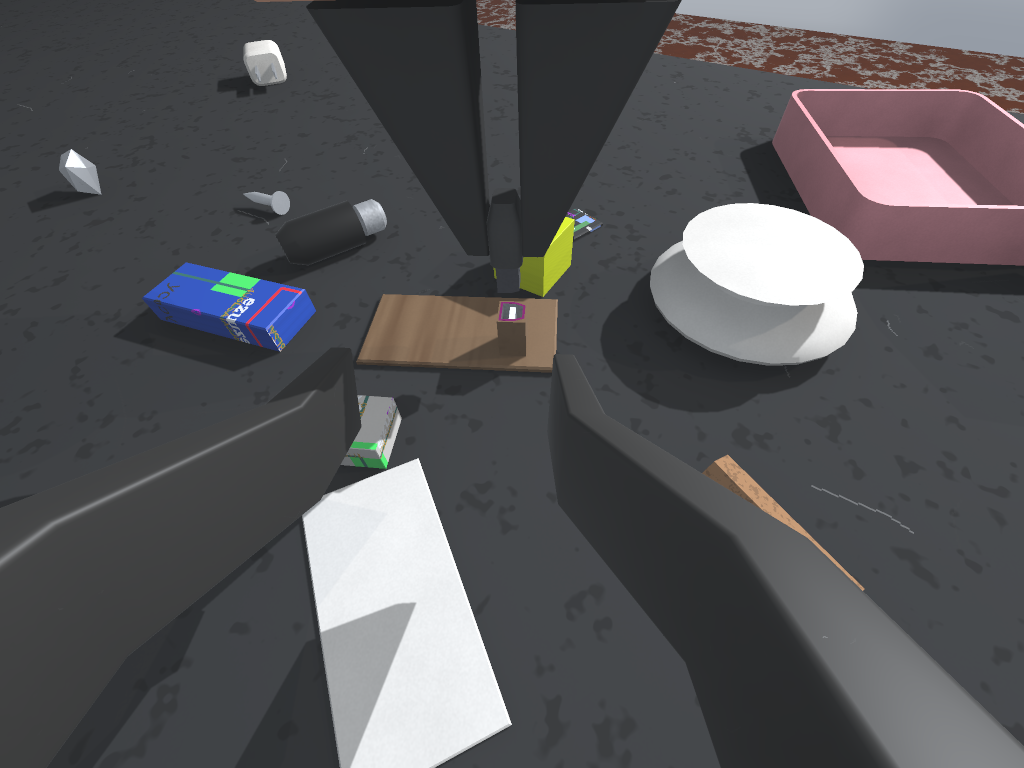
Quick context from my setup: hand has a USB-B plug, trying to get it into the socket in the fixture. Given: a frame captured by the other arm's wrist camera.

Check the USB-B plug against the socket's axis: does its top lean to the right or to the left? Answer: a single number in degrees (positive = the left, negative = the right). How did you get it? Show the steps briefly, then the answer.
Tip at [509, 285]
30 mm back along its center line: [504, 205]
If it were straight, that would be at [505, 205]
The difference has a component of 0.8 px to the left
At about 3.42 px/mm, that's 0.8 / 3.42 = 0.2 mm
Its top leans asin(0.2 / 30) = 0° that way
Final answer: 0
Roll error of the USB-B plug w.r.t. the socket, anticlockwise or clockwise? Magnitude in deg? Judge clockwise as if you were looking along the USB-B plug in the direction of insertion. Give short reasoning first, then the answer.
Across its tip, its midline runs from [498, 285] to [519, 286]
Matched to the socket, that would run from [498, 285] to [519, 286]
So it's rolled about 0°
Final answer: 0°
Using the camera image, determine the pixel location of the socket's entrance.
[512, 311]
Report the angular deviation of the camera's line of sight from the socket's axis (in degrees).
47
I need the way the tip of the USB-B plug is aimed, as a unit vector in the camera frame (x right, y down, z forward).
[0.04, 0.61, 0.79]
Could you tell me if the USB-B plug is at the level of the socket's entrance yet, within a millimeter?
No
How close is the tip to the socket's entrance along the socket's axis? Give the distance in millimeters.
11.9 mm
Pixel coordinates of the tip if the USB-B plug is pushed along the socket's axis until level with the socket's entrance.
[510, 311]
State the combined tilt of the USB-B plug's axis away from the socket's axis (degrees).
1
